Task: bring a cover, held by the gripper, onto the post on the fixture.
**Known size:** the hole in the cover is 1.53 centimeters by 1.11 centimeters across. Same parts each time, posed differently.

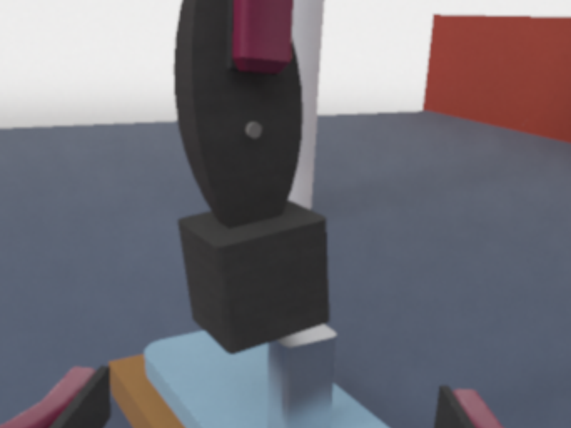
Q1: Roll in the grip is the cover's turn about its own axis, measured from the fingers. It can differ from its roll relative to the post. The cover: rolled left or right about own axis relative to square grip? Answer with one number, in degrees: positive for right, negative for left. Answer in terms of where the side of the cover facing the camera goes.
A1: -1
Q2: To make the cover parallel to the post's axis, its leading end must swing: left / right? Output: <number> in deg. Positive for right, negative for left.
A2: -5
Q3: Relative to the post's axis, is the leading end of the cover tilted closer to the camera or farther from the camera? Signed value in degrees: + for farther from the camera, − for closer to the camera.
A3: +3
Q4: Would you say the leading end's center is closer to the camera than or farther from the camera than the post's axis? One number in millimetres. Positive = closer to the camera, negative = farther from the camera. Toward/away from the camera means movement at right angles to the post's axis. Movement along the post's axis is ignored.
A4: +3
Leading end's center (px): (260, 320)
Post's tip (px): (302, 332)
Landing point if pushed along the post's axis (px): (260, 337)
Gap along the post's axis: 5 mm

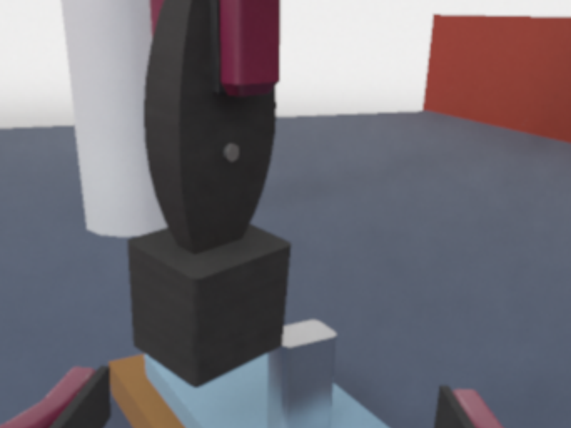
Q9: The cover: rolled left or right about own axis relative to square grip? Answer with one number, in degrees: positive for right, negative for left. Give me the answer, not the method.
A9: 0
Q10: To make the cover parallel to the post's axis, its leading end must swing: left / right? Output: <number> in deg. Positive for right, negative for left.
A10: +3
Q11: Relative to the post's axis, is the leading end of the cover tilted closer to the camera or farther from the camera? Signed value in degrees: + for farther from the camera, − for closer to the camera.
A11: +6
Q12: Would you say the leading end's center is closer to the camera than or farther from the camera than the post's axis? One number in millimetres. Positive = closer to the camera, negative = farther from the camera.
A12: +13
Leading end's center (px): (209, 344)
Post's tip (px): (302, 332)
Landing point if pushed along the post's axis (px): (209, 356)
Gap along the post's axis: 3 mm

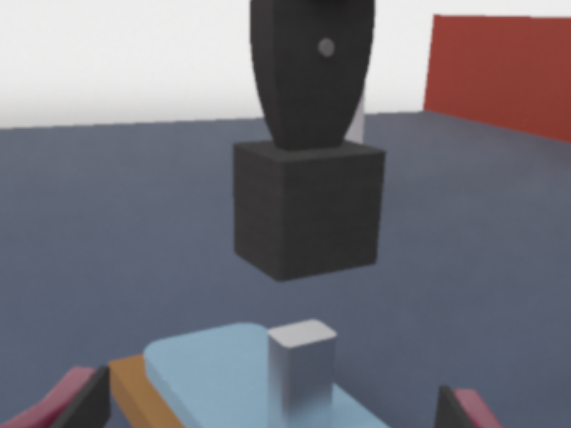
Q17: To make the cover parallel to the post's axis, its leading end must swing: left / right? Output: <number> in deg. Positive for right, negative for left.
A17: 0
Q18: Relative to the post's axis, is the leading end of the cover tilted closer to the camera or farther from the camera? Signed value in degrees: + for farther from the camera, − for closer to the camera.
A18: 0
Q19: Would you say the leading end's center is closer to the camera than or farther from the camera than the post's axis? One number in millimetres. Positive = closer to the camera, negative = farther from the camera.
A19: 0
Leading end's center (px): (304, 258)
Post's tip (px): (302, 332)
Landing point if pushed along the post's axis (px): (301, 332)
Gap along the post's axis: 19 mm

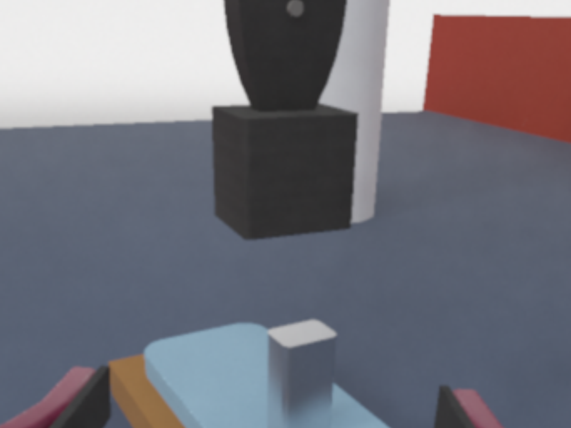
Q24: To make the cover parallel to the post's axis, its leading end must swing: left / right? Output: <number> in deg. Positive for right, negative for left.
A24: 0
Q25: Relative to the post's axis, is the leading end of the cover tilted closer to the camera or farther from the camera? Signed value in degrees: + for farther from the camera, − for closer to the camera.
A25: 0
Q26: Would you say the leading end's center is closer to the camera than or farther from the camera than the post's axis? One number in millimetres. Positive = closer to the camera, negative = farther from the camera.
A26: -6
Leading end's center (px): (281, 221)
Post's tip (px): (302, 332)
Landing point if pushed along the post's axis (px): (279, 322)
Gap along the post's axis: 26 mm

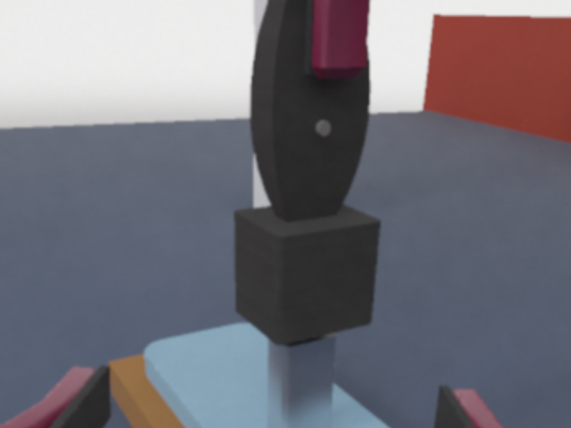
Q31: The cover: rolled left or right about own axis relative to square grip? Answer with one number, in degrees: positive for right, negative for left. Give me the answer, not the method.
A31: 0
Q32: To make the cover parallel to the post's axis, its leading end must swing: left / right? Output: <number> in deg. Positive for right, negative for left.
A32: 0
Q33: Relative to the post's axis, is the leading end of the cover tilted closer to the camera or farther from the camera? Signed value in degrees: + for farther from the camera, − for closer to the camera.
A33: 0
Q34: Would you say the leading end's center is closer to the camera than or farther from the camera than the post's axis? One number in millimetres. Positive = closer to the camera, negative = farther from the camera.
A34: 0
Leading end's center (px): (302, 317)
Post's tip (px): (302, 332)
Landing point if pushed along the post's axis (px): (302, 332)
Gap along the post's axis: 4 mm

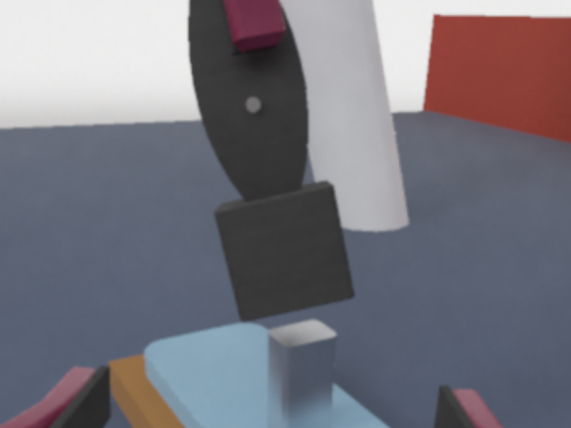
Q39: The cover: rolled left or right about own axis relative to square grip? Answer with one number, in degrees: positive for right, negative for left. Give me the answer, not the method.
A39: -20
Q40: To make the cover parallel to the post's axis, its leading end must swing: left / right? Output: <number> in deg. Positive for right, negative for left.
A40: -14
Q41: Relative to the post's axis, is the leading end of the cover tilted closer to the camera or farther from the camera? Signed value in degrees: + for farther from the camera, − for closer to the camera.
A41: -9
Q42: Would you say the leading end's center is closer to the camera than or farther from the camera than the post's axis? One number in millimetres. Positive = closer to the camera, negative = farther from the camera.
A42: -1
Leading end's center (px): (296, 299)
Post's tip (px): (302, 332)
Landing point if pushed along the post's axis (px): (295, 331)
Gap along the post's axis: 8 mm

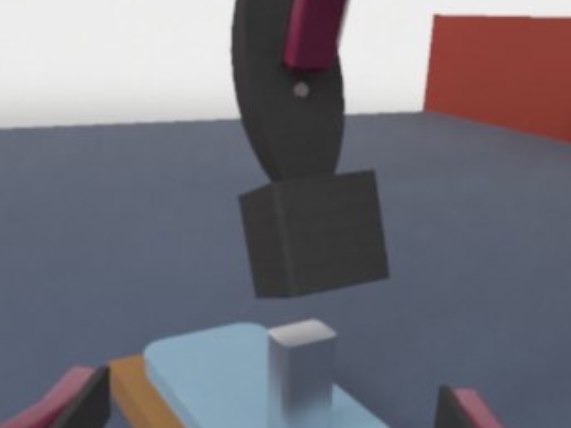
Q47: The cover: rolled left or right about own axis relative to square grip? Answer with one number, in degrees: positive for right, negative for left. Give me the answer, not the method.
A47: +1
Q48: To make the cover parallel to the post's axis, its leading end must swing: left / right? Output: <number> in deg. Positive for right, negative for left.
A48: -12
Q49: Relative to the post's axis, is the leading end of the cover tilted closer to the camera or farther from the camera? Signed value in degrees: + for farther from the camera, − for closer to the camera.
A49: -18
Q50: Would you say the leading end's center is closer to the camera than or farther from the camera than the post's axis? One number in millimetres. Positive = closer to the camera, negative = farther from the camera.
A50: -3
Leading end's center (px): (321, 288)
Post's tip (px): (302, 332)
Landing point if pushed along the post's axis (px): (319, 328)
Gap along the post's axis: 11 mm

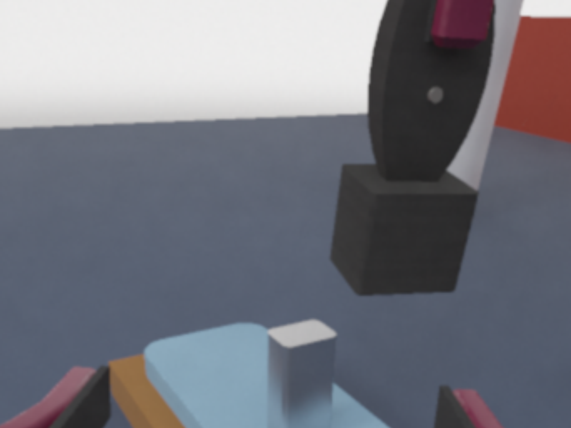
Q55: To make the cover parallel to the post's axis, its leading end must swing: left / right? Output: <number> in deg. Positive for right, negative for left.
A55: +4
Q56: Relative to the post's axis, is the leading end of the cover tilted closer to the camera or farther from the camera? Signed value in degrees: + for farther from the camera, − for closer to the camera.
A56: +4
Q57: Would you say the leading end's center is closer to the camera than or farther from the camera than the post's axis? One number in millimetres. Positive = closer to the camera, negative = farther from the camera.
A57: -15
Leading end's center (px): (390, 274)
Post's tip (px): (302, 332)
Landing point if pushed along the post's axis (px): (386, 313)
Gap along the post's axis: 11 mm
